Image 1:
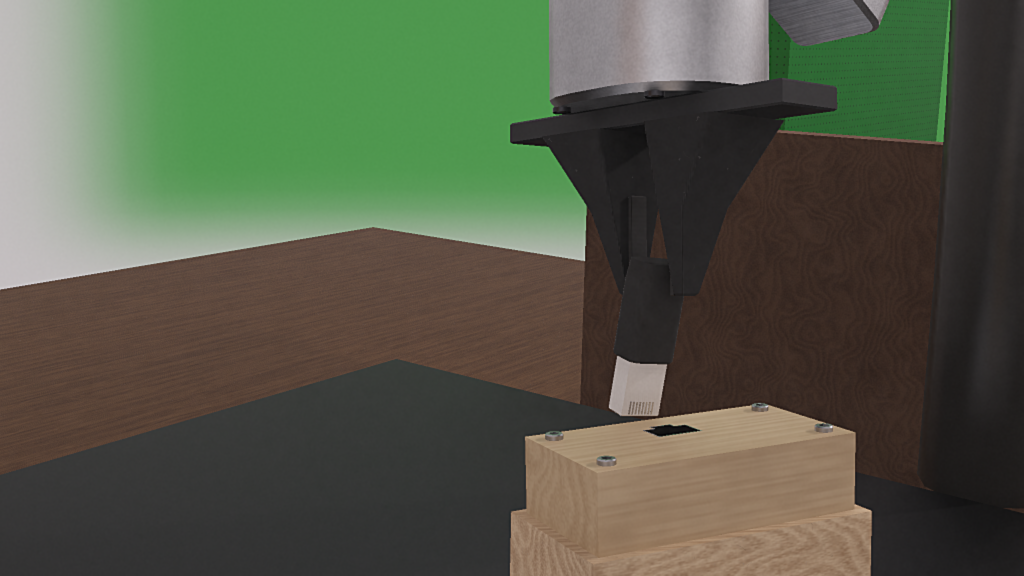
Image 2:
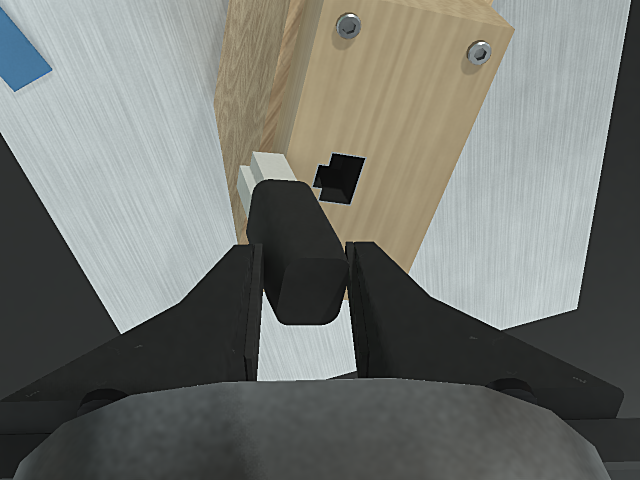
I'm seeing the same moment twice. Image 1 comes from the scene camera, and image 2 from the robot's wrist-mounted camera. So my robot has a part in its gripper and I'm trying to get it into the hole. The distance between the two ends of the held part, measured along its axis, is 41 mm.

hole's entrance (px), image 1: (672, 430)
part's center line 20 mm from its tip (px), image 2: (283, 224)
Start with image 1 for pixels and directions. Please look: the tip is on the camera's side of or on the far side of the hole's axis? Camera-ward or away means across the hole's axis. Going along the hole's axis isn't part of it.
far side
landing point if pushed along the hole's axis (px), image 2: (263, 173)
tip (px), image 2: (263, 177)
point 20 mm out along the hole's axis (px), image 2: (356, 235)
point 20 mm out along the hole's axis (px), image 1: (672, 353)
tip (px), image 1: (633, 412)
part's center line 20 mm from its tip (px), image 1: (645, 340)
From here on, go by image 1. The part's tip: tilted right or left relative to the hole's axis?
left
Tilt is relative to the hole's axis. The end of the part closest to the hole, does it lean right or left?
It leans left.
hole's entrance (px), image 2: (341, 179)
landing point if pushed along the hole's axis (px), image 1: (633, 417)
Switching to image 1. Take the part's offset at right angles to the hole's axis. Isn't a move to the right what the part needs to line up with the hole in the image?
Yes
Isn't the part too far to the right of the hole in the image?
No
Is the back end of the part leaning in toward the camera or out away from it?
toward
